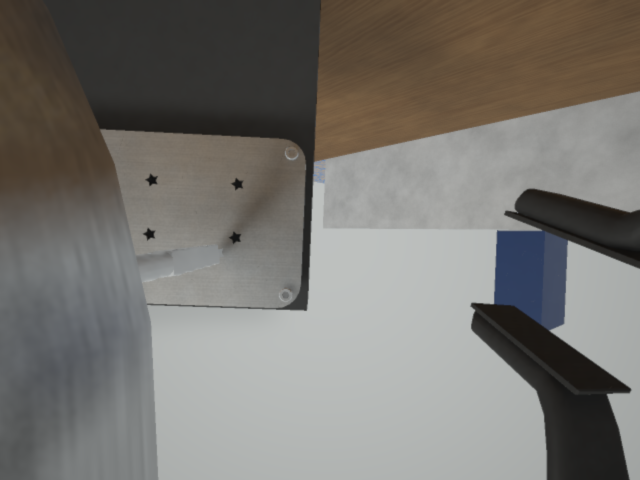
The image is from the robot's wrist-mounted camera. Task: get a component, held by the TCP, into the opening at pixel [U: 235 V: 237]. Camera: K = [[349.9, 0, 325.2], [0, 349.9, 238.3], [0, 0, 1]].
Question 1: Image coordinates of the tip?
[218, 253]
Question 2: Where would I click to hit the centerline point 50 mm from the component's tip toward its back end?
[149, 266]
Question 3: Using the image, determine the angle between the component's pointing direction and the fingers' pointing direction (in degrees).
4 deg
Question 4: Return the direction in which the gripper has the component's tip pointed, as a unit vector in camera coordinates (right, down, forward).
[0.02, -0.02, 1.00]
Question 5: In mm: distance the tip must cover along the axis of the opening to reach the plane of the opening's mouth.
Hard to tell when looking along the axis: probably 0 to 10 mm. A side view would settle it.
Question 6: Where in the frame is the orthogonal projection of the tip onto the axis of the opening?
[233, 237]
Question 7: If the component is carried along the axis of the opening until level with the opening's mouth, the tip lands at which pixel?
[220, 252]
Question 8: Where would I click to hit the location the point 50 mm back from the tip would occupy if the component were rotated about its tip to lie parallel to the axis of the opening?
[160, 261]
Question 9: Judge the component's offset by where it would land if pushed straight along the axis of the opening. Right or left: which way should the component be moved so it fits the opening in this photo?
right
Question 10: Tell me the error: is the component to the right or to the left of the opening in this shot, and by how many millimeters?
To the left, 5.8 millimeters
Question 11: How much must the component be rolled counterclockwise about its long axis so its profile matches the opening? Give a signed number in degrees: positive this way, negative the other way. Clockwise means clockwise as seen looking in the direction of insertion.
-9
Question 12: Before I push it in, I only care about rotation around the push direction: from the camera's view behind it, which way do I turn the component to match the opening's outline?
Clockwise
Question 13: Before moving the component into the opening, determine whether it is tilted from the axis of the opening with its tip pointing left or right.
right
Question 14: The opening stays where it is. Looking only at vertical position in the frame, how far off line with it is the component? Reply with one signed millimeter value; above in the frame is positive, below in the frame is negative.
-5.8 mm
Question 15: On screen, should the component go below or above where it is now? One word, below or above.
above
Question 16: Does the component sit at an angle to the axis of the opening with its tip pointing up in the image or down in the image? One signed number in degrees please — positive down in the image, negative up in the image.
-1
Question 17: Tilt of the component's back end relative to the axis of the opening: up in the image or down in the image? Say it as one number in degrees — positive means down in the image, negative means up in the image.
1
